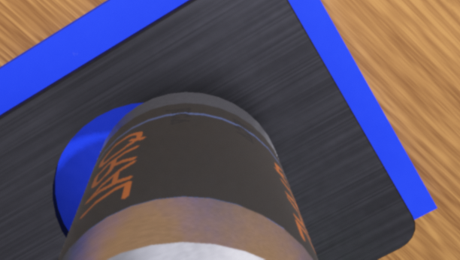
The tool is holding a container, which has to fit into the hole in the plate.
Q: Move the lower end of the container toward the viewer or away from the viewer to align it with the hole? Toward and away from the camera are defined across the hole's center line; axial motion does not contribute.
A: away
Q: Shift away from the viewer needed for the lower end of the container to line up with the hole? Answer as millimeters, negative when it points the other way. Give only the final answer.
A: +10
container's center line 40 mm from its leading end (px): (187, 251)
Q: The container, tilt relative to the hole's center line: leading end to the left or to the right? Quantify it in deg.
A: right, 1 degree
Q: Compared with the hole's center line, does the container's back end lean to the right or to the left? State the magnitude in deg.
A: left, 1 degree
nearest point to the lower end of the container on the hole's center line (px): (152, 211)
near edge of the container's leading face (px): (190, 98)
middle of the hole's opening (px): (153, 197)
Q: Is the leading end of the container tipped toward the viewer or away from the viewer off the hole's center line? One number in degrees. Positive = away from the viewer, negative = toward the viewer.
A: +5
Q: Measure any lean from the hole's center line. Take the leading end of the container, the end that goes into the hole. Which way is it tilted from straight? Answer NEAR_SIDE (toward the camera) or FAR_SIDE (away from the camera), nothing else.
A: FAR_SIDE
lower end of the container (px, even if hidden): (187, 178)
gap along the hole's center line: 8 mm
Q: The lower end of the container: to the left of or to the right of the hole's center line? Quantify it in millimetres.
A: right, 9 mm
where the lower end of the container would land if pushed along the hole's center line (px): (187, 165)
